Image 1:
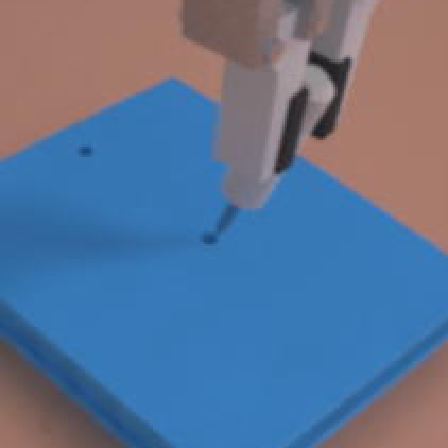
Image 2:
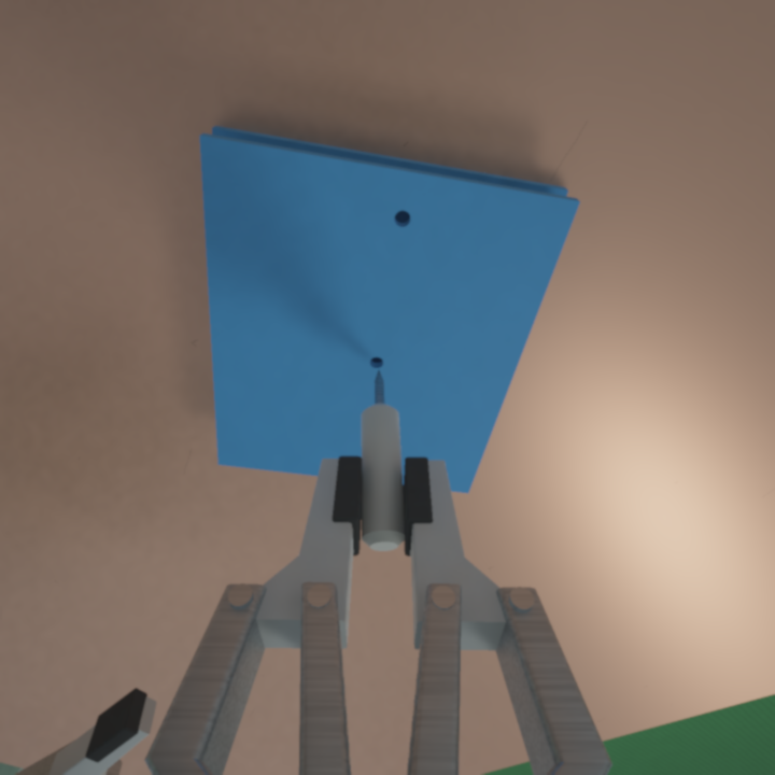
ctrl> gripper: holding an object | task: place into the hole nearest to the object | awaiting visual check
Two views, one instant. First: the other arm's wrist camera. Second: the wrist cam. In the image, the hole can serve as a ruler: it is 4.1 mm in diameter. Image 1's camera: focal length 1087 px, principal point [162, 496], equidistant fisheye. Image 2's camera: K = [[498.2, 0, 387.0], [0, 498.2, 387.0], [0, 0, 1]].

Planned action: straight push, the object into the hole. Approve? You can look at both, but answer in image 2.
No. Swing the object's back end 3 degrees left and 17 degrees toward the camera, pivoting on its tip. Move the object 0.7 mm left and 1.5 mm toward the camera. Then push it straight in.
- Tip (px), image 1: [216, 234]
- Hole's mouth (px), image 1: [208, 238]
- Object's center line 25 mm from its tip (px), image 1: [258, 166]
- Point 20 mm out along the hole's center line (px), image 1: [217, 172]
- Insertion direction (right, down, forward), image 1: [-0.07, 0.57, 0.82]
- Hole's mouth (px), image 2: [376, 362]
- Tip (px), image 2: [378, 370]
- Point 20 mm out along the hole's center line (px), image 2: [375, 403]
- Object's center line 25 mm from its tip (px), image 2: [380, 442]
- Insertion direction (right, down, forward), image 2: [0.00, -0.60, 0.80]
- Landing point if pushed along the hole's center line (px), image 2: [378, 367]
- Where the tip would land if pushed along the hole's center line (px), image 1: [215, 240]
